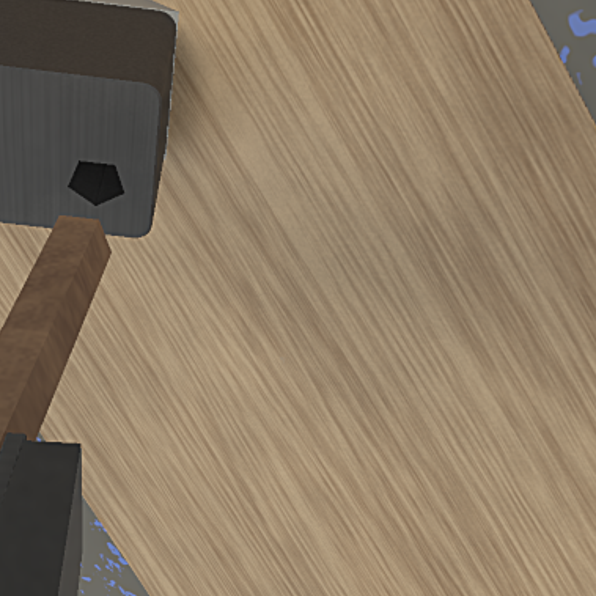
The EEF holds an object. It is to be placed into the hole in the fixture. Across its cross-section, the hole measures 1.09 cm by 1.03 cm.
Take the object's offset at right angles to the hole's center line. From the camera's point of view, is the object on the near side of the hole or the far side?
The near side.

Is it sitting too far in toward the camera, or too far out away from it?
Too far in toward the camera

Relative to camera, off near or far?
Near

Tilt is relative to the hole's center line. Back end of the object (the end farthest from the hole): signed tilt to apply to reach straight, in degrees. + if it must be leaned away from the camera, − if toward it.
4°

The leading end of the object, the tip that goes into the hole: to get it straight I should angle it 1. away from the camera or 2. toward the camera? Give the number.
2

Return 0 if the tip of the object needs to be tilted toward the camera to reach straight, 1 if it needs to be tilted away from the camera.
0

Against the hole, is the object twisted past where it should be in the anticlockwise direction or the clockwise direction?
anticlockwise

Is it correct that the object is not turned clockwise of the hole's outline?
Yes

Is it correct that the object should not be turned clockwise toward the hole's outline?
No

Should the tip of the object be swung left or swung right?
It should be swung left.

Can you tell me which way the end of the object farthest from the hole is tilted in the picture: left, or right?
Left

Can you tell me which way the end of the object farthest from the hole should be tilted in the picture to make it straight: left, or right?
Right
